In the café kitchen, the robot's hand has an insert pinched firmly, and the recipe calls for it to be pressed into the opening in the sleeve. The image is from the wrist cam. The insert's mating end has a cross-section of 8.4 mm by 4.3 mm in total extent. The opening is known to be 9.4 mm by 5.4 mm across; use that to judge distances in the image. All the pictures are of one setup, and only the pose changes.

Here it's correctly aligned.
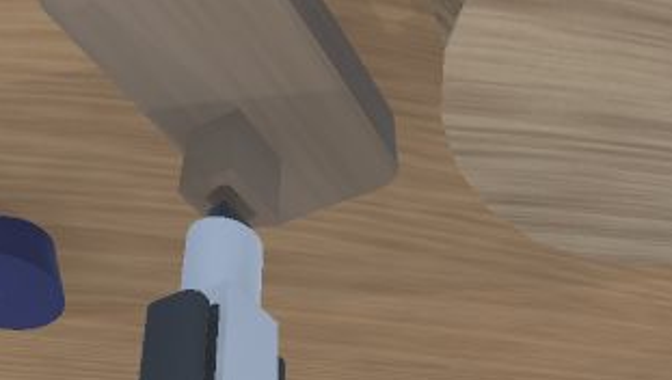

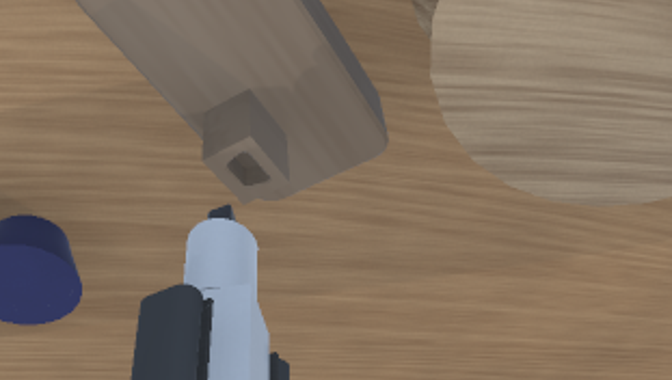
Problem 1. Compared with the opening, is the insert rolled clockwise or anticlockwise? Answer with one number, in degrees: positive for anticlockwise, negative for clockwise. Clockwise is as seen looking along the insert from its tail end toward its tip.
-21
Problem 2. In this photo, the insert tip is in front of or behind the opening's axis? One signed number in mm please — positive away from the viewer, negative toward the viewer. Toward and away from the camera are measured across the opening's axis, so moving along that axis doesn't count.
-6.7
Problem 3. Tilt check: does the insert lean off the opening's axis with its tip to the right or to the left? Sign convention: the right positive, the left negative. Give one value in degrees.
3
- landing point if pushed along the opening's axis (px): x=224, y=147

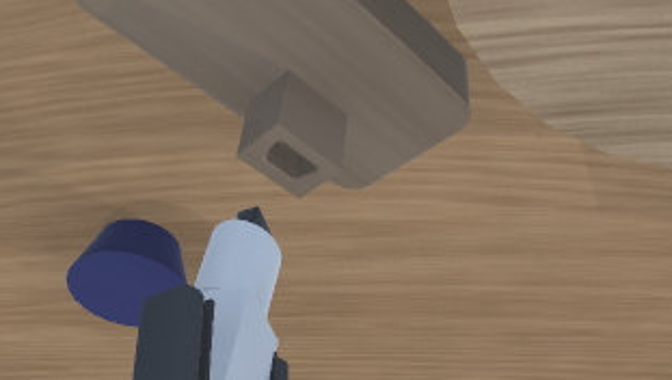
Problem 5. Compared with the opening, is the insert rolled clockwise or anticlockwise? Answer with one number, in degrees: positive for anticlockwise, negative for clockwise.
-31
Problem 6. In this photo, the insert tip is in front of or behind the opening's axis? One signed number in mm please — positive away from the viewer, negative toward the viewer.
5.9
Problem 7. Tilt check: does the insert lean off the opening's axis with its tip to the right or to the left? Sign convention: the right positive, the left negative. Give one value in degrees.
6
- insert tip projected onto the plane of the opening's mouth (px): x=262, y=182

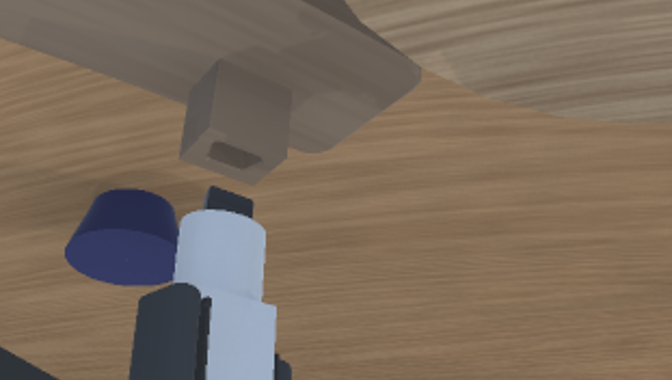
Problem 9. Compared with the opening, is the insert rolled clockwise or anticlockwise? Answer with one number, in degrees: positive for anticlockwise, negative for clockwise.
0
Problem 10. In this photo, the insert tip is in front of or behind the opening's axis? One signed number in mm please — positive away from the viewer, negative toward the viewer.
0.4
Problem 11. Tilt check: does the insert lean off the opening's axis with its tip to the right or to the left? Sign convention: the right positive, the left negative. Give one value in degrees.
0
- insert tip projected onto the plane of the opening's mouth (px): x=231, y=159

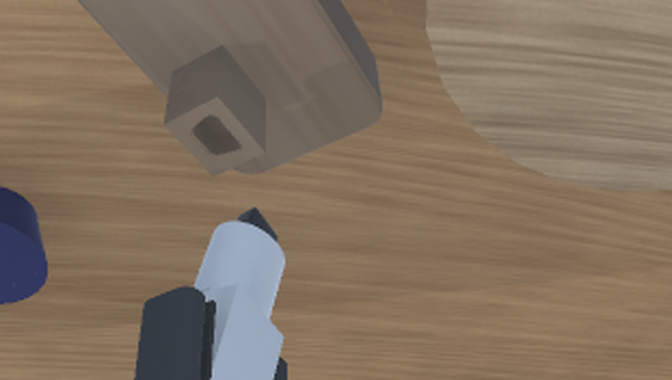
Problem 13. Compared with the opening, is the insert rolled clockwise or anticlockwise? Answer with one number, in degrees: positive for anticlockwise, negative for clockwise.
-1
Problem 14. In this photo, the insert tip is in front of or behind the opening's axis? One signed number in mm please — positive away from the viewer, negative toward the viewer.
9.7
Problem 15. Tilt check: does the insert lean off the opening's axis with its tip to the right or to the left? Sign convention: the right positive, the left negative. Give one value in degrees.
14
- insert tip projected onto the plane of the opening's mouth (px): x=257, y=178

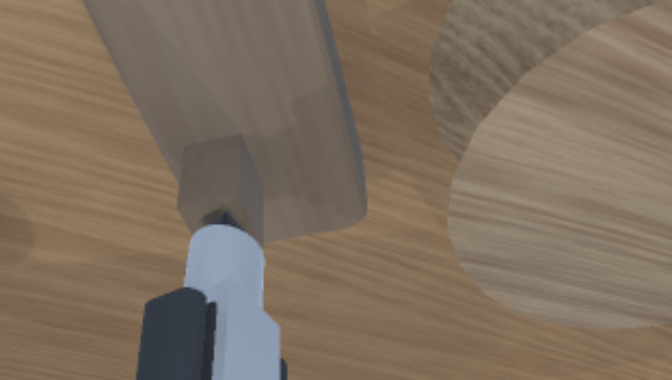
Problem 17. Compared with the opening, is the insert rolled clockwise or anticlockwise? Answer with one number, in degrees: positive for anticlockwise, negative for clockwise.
17
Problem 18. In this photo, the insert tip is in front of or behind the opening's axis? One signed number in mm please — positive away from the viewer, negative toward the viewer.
-0.6
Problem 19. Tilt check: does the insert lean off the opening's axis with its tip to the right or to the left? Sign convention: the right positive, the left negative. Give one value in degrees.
2
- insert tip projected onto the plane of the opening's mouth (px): x=229, y=227

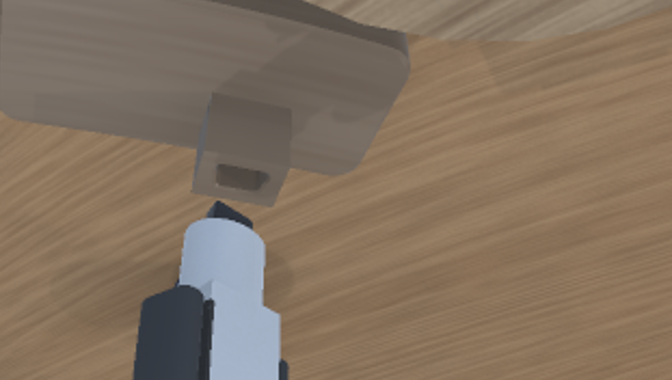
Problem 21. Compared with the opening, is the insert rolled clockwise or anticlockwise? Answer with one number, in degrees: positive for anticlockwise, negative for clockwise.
-28
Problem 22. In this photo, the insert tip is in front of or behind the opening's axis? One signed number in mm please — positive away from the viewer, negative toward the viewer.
2.4
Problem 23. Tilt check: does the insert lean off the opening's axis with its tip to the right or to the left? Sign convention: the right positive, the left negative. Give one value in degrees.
1
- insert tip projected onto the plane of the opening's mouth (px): x=230, y=188
